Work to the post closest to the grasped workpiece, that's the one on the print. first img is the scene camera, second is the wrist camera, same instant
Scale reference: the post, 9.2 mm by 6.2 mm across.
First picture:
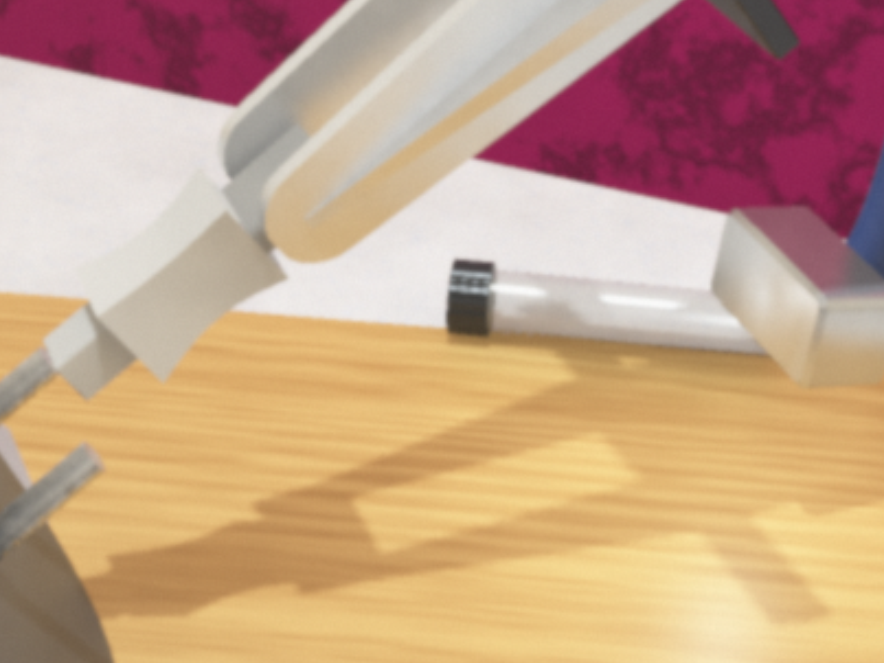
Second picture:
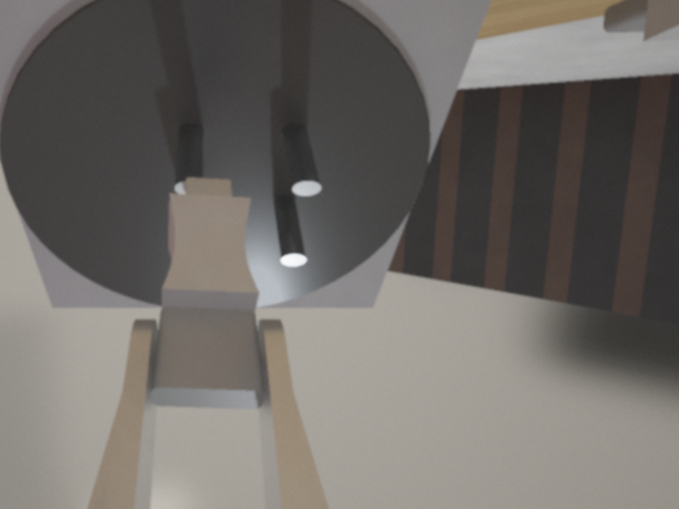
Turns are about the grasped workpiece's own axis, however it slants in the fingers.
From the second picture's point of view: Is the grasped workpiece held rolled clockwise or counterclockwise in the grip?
clockwise
